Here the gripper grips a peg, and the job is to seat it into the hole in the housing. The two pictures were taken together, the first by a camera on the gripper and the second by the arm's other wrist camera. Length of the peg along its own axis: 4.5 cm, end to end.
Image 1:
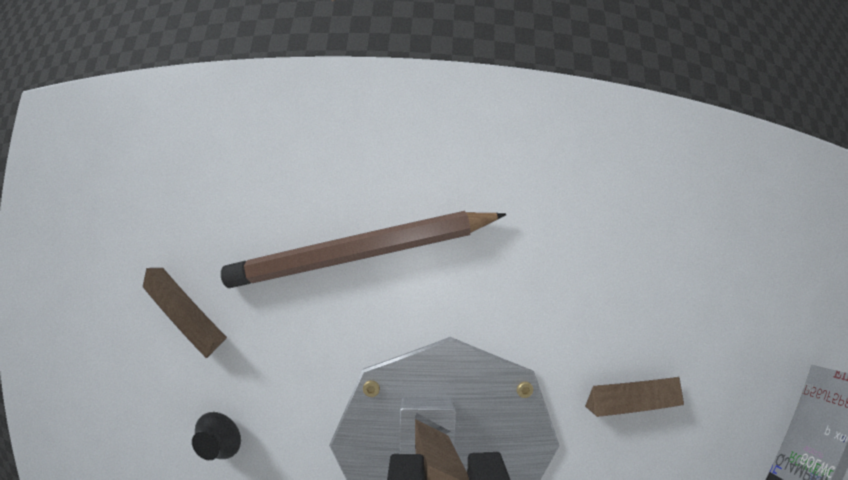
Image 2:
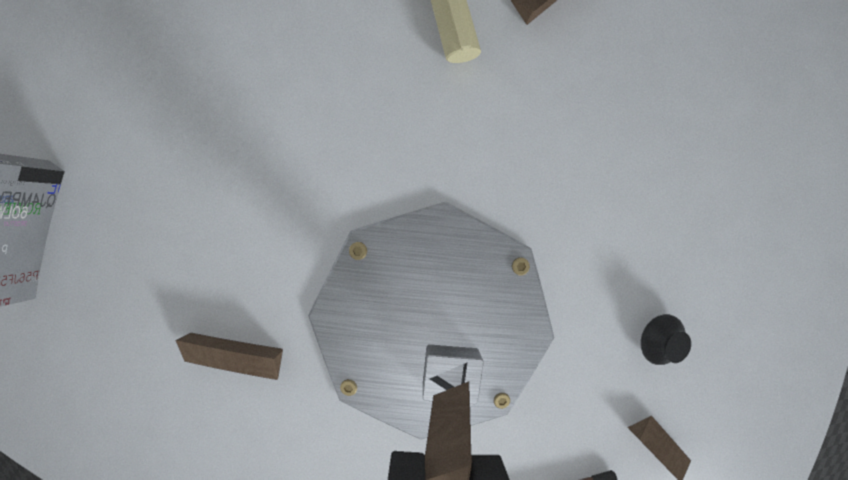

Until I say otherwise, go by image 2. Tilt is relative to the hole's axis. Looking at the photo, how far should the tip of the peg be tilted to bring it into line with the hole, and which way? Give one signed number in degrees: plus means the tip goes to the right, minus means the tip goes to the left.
-6°
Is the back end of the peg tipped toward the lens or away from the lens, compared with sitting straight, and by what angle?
Away from the lens, 4°
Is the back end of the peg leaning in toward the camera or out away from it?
away
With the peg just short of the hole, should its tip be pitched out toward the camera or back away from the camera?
Back away from the camera
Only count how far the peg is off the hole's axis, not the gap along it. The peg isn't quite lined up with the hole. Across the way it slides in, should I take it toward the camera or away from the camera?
toward
